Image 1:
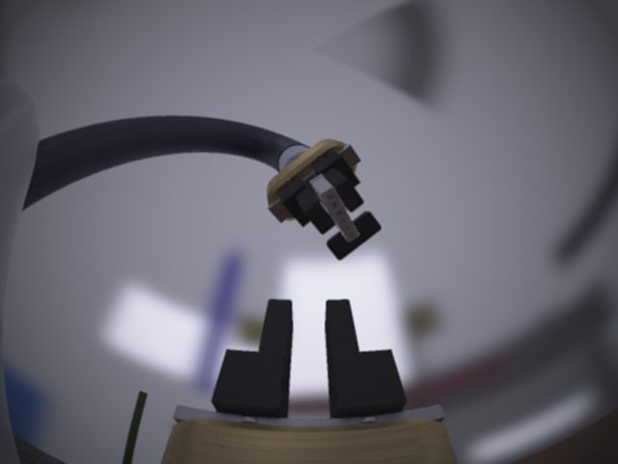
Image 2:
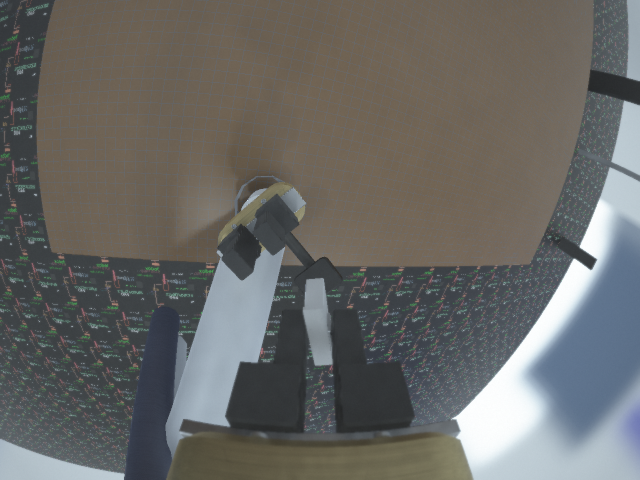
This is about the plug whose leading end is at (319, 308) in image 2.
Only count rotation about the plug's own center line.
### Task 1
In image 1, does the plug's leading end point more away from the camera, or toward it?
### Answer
toward
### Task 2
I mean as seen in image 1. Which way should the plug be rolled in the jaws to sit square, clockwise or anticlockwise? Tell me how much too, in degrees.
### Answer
6° anticlockwise
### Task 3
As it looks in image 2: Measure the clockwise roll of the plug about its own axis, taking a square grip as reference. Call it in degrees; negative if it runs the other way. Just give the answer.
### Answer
-6
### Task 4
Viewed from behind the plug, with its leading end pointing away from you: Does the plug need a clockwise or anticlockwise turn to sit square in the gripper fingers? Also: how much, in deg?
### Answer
6° clockwise
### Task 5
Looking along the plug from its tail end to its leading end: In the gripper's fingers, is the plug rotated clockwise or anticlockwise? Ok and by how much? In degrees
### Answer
6° anticlockwise
